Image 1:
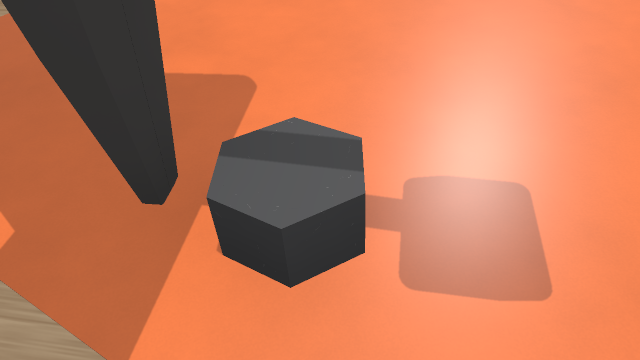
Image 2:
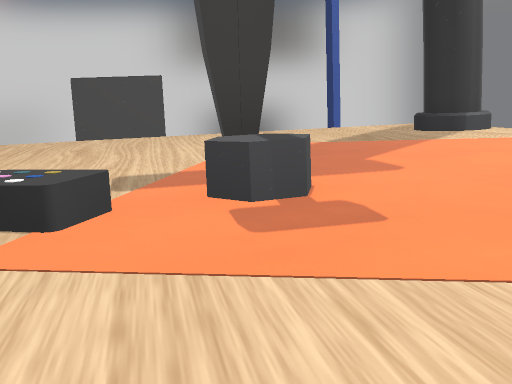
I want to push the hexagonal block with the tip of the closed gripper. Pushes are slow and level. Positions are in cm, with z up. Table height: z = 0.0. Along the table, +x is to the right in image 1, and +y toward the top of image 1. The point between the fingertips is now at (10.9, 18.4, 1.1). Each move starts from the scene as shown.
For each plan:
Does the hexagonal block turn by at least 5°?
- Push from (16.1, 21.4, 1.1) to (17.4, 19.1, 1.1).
Yes.
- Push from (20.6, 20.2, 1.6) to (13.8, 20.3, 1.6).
Yes.
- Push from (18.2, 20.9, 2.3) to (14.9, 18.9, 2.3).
Yes.
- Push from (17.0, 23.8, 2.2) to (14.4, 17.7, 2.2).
Yes.
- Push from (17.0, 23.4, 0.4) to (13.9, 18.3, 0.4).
Yes.
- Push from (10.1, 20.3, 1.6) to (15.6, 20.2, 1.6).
Yes.
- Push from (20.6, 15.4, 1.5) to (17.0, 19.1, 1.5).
Yes.
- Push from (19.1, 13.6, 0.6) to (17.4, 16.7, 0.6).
Yes.
